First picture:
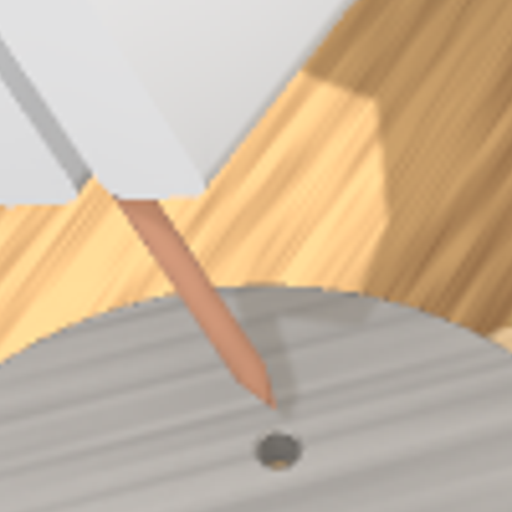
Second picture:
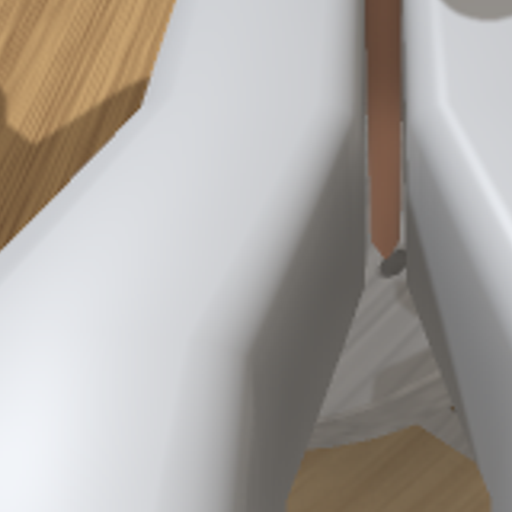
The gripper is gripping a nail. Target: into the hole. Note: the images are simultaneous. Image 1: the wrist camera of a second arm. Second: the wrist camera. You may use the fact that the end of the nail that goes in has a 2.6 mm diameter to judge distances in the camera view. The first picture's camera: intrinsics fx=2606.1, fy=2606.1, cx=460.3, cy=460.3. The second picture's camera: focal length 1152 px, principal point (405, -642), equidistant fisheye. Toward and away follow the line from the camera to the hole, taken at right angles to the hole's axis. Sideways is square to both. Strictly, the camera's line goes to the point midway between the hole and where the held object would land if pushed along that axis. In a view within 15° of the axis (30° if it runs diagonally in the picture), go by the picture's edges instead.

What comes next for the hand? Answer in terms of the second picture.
Tilt the nail's back end 21° left and 26° away from the camera, pivoting on its leading end. Shift the nail 2.2 mm away from the camera. Then guide it straight in.
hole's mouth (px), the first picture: (278, 448)
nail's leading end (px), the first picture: (273, 406)
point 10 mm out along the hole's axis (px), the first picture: (273, 383)
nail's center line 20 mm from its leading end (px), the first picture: (147, 217)
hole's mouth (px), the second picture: (392, 261)
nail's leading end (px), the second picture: (385, 258)
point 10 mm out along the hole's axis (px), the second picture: (330, 206)
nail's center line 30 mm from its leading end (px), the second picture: (383, 58)
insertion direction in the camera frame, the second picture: [0.53, 0.84, 0.12]
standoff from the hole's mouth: 2.8 mm
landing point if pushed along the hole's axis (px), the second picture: (402, 272)
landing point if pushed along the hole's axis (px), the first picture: (275, 424)
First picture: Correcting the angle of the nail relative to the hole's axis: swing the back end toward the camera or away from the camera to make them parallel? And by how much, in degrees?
toward, 23°
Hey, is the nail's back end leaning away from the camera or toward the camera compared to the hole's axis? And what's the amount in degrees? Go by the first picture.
away, 23°
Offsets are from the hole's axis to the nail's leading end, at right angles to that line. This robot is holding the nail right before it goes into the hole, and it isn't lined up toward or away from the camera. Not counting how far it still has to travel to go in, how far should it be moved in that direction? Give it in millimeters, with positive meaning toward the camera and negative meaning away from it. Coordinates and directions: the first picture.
+2.2 mm
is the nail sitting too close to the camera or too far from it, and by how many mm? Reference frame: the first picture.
too far from the camera, 2.2 mm
